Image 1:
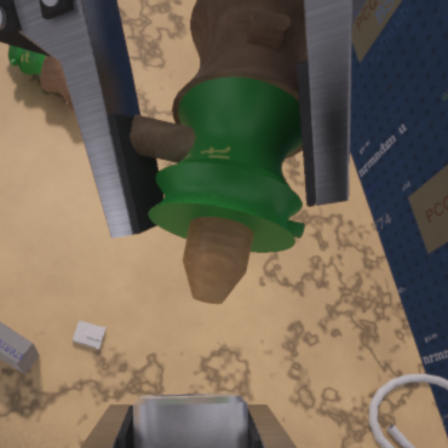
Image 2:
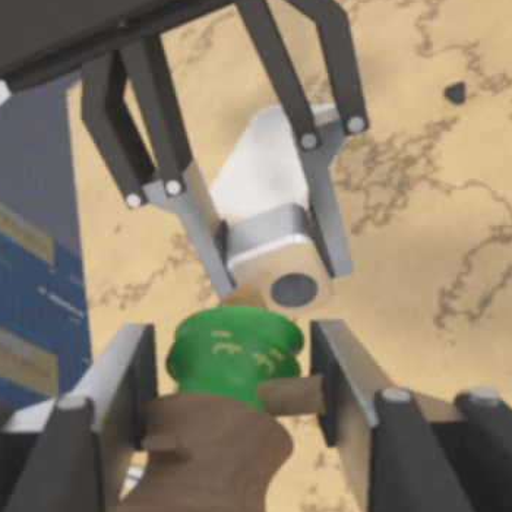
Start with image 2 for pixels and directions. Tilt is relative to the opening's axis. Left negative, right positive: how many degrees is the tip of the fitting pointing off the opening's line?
12°

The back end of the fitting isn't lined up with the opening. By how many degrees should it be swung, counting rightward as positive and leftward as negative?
+12°

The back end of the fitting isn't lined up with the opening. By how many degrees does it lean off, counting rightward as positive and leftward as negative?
-12°

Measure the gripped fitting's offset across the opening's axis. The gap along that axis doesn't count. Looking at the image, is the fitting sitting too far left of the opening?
Yes

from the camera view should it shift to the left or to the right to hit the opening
to the right

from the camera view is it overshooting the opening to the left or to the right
to the left

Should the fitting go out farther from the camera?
Yes

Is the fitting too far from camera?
No

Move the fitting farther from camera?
Yes

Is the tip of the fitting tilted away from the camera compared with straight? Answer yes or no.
no
